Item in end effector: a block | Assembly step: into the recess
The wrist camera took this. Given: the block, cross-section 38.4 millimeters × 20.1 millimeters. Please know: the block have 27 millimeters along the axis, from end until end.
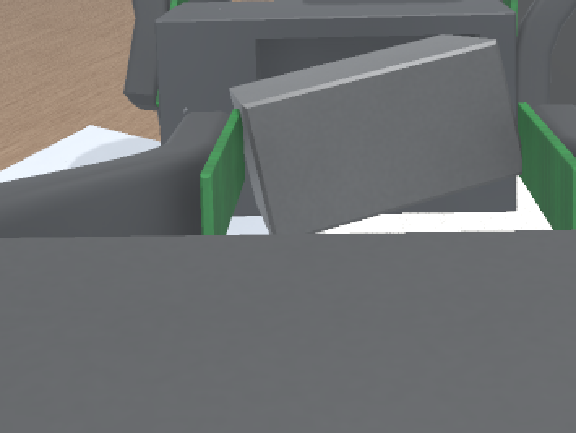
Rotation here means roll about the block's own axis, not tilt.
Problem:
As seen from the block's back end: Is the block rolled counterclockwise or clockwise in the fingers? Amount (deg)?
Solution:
Counterclockwise, 12°
